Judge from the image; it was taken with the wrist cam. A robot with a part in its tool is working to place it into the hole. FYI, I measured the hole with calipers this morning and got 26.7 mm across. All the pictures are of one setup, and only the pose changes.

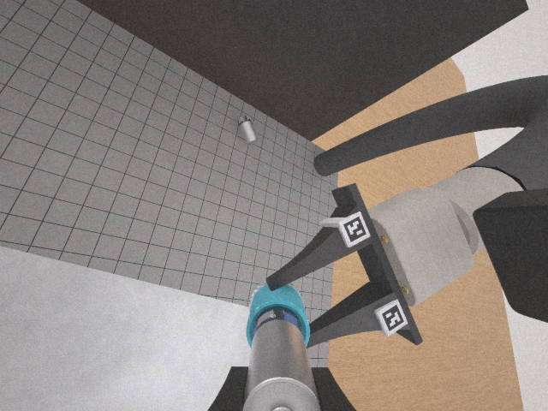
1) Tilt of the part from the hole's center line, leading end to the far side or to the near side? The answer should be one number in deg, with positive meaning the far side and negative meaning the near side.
0
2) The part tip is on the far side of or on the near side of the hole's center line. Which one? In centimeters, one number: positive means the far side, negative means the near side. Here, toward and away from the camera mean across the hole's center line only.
0.00
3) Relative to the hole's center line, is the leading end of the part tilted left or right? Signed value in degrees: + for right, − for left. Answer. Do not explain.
0
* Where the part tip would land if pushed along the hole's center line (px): (277, 332)

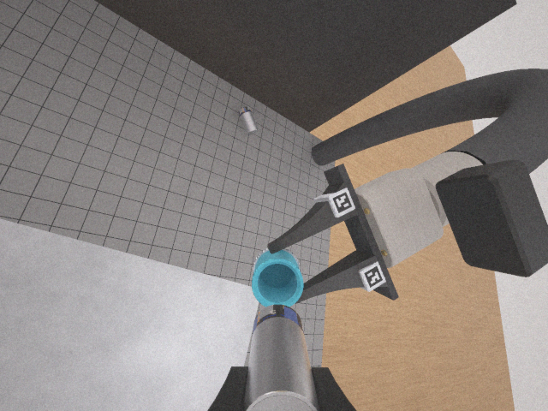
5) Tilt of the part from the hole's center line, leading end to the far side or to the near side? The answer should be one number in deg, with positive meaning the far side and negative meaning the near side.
-6
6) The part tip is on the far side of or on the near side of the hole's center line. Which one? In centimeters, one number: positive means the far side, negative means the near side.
+1.15
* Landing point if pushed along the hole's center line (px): (276, 301)

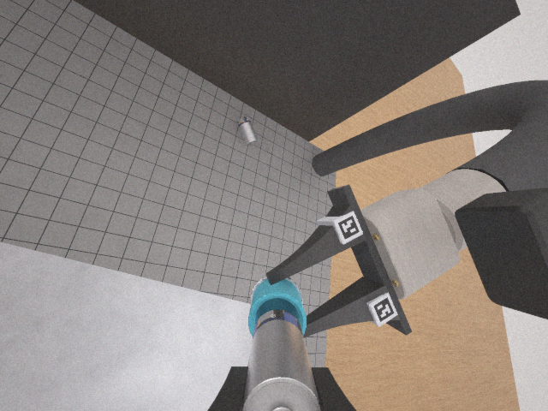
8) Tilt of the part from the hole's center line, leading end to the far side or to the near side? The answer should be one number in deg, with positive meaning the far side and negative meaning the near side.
0
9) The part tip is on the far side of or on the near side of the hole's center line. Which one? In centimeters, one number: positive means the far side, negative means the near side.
0.00
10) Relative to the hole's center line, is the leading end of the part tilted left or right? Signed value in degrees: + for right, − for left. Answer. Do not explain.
0
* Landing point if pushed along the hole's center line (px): (277, 322)

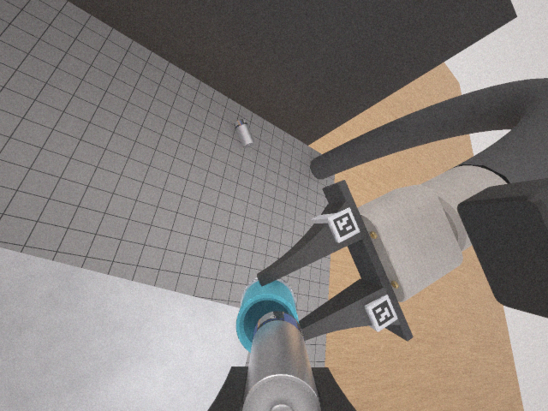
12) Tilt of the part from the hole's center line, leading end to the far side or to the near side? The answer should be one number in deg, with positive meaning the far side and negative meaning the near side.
0
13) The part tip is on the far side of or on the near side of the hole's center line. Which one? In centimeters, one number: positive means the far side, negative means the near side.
+0.39
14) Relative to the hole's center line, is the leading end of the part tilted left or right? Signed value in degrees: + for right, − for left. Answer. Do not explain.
0
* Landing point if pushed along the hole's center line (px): (277, 333)

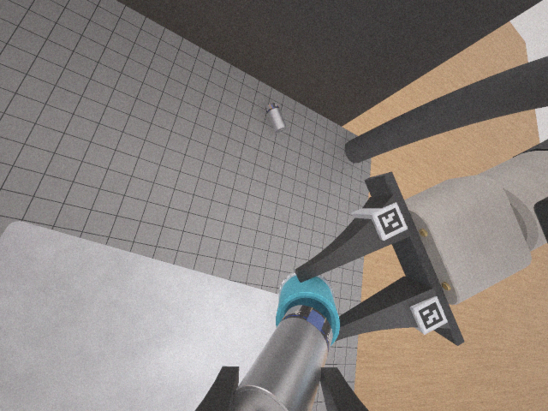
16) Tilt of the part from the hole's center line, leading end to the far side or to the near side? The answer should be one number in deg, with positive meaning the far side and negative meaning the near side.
-6
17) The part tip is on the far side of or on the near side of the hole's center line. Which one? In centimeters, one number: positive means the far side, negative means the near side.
-0.02
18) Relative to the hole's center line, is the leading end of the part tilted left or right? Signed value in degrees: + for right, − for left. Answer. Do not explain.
+18
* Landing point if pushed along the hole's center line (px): (307, 323)

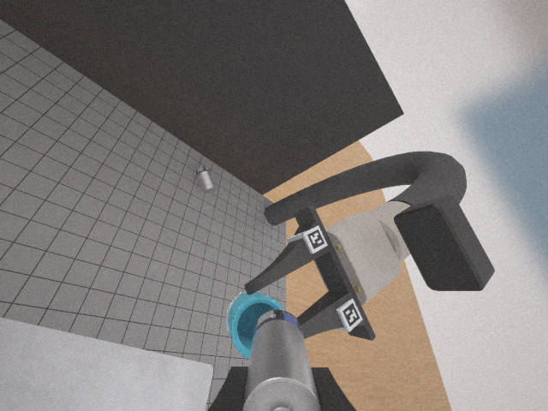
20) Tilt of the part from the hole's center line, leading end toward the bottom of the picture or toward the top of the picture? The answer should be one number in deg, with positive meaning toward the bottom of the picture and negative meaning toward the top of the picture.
-15
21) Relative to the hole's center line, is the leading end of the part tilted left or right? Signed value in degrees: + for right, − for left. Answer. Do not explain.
+13
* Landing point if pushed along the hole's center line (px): (271, 327)

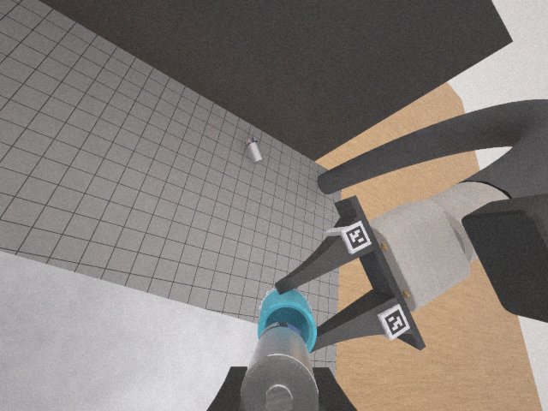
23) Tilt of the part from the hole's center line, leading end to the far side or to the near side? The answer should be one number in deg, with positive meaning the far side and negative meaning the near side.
+10
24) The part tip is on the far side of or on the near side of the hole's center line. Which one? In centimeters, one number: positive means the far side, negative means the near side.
+0.33
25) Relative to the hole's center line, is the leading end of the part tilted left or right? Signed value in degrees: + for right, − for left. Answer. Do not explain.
+2
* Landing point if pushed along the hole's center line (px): (281, 338)

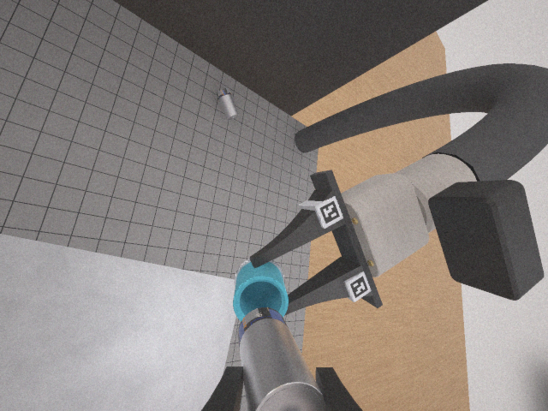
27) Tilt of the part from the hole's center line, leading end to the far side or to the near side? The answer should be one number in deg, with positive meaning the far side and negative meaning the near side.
+2
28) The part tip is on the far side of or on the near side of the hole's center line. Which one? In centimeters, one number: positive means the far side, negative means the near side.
+0.38
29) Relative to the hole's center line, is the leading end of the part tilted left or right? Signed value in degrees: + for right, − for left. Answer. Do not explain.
-9
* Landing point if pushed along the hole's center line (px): (260, 308)
